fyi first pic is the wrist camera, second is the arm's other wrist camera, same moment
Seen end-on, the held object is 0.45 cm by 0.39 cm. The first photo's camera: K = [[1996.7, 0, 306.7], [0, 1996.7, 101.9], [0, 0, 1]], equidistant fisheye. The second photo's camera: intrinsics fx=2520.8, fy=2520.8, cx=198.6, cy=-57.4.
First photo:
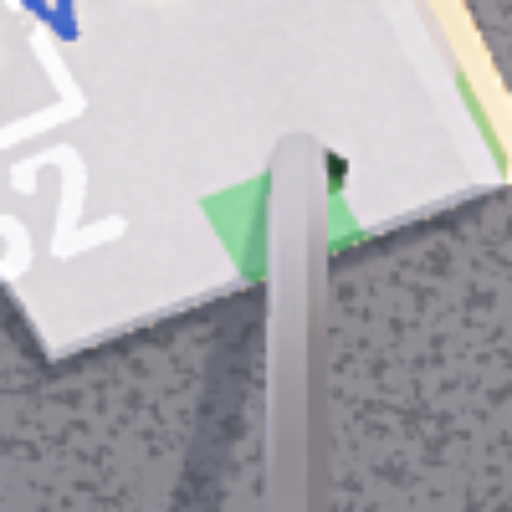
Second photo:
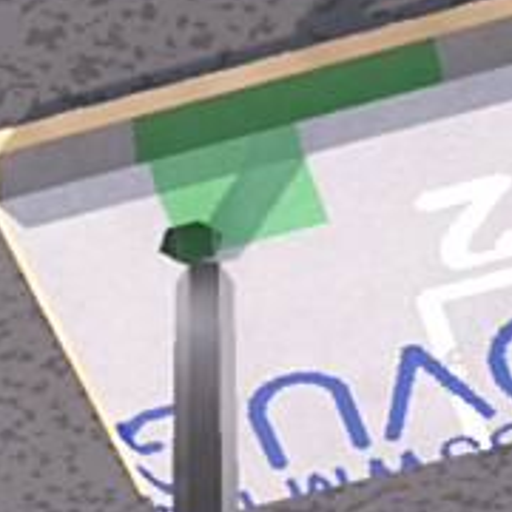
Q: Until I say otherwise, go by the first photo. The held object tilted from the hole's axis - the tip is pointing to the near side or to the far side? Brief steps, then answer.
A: Tip at (298, 149)
30 mm back along its center line: (297, 428)
If it were straight, that would be at (234, 343)
The difference has a component of 72.3 px to the far side
At about 12.19 px/mm, that's 72.3 / 12.19 = 5.9 mm
Its rear end leans asin(5.9 / 30) = 11° that way, so its tip points to the near side
So: Near side
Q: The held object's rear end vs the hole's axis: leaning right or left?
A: Right
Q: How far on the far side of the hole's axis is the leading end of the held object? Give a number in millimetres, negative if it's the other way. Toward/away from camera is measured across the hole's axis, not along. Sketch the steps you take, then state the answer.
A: The first photo: tip at (298, 149), hole at (319, 171)
The second photo: tip at (204, 281), hole at (190, 242)
Let g be the gap along the axis, d the offset away from the first photo's camera, and s the offset to the right in the first photo
s ≈ -2.1 mm
In the first photo it looks -1.3 mm out along the axis: 0.46 g + 0.89 d + 0.01 s = -1.3
In the second photo it looks 3.0 mm out along the axis: 0.75 g - 0.56 d - 0.34 s = 3.0
Solving: g = 1.4 mm, d = -2.2 mm
So: -2.2
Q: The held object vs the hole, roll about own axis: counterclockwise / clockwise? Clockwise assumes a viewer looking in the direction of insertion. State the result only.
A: Clockwise
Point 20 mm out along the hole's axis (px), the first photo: (282, 294)
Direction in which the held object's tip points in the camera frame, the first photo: [0.00, -0.62, 0.78]
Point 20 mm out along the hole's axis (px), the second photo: (214, 457)
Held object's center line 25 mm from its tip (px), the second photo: (205, 490)
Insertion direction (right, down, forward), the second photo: [-0.09, -0.67, 0.74]
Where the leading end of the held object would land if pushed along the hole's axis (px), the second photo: (203, 266)
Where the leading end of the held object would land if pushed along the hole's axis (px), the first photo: (301, 141)
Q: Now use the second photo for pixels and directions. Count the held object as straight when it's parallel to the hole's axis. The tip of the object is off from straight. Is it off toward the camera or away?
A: away
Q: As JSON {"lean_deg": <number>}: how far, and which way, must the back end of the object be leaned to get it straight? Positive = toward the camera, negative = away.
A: {"lean_deg": -16}
